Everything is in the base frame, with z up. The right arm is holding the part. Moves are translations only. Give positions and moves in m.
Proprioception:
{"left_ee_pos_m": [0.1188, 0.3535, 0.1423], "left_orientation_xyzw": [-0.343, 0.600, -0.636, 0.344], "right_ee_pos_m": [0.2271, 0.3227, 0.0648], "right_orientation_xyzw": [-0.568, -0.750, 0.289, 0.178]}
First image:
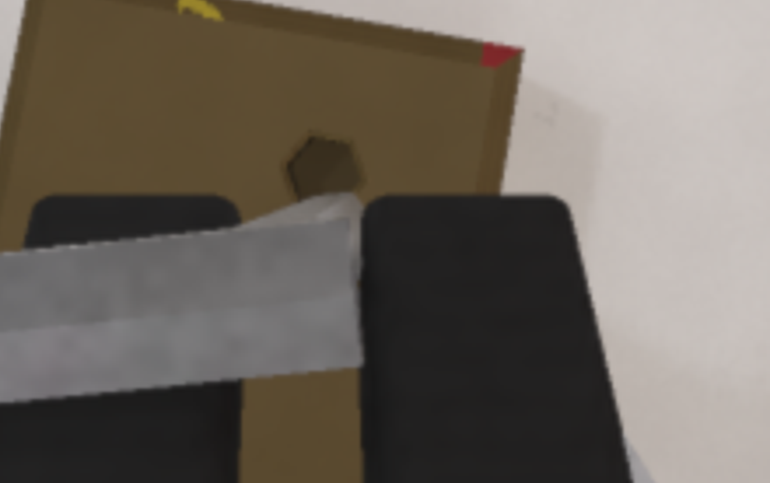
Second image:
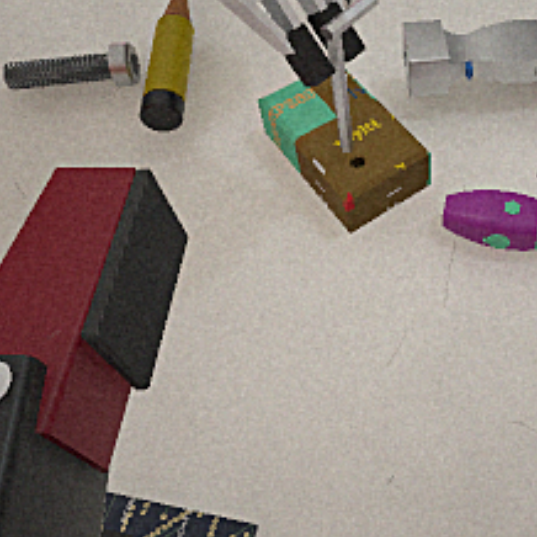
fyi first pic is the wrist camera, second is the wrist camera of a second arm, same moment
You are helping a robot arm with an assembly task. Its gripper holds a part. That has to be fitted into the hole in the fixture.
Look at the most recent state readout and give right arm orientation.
[-0.568, -0.750, 0.289, 0.178]
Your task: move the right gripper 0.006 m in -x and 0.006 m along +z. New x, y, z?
[0.2211, 0.3227, 0.0708]
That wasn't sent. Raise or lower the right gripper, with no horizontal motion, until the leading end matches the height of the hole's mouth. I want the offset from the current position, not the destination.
[0.0000, 0.0000, -0.0054]
